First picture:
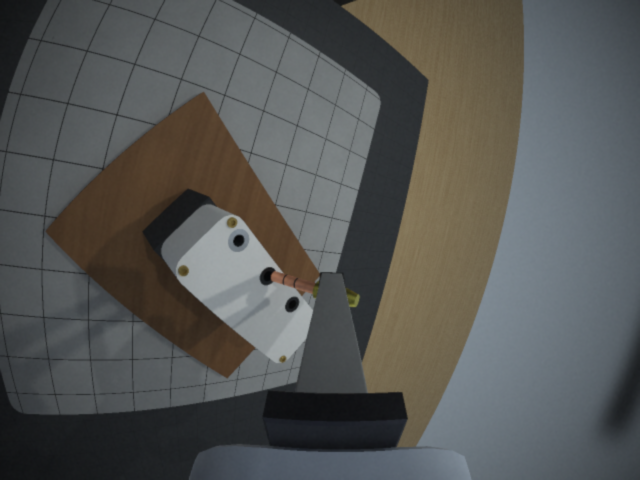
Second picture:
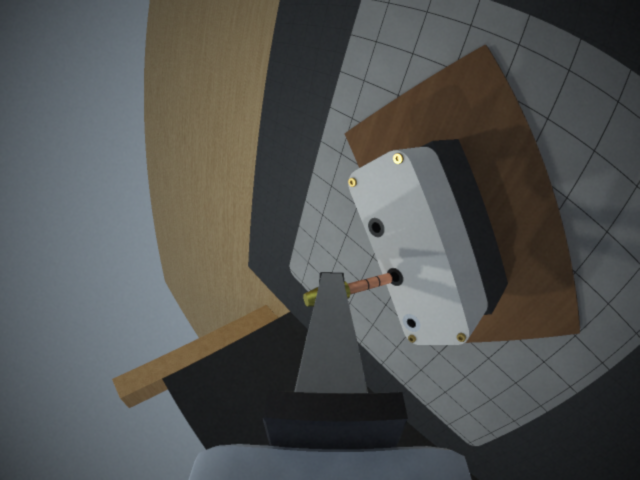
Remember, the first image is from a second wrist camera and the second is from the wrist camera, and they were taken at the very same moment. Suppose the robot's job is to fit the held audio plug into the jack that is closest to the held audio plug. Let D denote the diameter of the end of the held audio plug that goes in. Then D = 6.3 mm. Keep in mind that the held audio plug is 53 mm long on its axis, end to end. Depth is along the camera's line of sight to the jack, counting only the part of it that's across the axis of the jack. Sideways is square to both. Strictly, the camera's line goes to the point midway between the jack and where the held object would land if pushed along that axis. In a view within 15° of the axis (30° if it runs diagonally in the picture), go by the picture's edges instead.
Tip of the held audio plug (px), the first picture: [273, 275]
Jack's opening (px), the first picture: [268, 276]
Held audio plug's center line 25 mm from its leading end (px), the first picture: [309, 287]
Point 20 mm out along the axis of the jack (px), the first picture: [287, 288]
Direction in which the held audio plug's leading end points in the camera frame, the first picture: [-0.88, -0.19, 0.44]
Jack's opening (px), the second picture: [395, 277]
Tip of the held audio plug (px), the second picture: [389, 277]
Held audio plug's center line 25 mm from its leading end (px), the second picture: [353, 287]
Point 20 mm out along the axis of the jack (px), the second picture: [375, 291]
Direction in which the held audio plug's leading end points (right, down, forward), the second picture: [0.91, -0.16, 0.39]
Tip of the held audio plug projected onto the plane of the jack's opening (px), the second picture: [391, 276]
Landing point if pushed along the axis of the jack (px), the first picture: [271, 274]

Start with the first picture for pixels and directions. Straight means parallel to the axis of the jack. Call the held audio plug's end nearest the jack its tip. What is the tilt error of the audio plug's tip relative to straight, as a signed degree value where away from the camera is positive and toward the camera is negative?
-15°

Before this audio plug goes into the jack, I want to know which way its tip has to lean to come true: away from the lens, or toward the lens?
Away from the lens

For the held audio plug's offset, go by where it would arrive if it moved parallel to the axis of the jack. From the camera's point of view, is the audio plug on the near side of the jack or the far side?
The far side.

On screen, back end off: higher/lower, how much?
Higher, 13°

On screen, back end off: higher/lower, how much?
Higher, 13°

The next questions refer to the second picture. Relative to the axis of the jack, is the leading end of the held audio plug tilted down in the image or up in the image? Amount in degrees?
16° down

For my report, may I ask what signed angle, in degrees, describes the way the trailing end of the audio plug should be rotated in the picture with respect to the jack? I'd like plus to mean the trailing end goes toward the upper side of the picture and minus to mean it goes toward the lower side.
-16°
